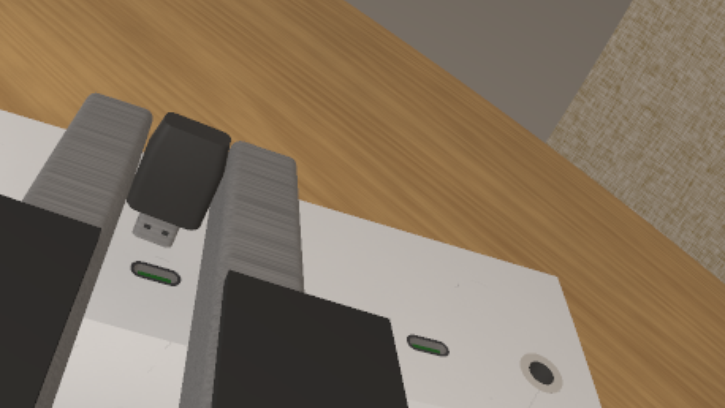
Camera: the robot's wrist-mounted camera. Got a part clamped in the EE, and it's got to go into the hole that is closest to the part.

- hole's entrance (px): (155, 273)
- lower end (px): (151, 239)
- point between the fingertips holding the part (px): (182, 161)
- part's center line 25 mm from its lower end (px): (196, 134)
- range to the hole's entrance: 16.2 cm
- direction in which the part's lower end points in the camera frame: [-0.38, 0.80, 0.46]
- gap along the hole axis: 3.2 mm
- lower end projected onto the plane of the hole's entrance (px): (147, 250)
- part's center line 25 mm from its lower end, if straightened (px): (189, 139)
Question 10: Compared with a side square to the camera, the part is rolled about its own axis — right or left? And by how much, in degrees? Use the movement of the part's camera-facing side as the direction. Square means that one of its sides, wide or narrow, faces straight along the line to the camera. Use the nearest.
right, 4°
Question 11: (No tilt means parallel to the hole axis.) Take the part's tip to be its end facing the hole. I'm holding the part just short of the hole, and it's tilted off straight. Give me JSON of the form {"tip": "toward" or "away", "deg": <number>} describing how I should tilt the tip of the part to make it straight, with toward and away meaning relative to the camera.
{"tip": "away", "deg": 6}
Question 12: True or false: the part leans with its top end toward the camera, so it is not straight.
False
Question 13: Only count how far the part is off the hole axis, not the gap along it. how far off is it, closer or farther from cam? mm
farther, 5.4 mm
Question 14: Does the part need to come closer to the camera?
Yes.
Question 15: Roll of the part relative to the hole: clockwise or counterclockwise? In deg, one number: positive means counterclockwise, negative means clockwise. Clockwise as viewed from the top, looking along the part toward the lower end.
-4
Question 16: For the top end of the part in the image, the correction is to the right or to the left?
left
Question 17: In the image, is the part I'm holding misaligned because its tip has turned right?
No
